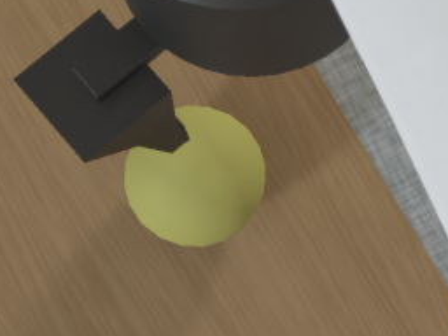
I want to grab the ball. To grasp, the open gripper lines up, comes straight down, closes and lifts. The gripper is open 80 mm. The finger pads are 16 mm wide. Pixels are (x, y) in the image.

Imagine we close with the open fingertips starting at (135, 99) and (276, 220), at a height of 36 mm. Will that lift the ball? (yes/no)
yes
